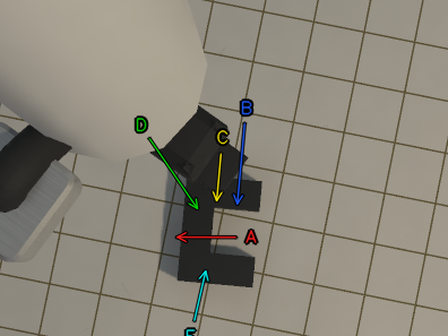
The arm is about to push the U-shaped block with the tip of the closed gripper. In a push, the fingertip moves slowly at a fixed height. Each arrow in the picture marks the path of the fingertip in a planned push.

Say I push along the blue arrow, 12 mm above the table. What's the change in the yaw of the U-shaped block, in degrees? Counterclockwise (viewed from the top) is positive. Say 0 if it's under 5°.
-13
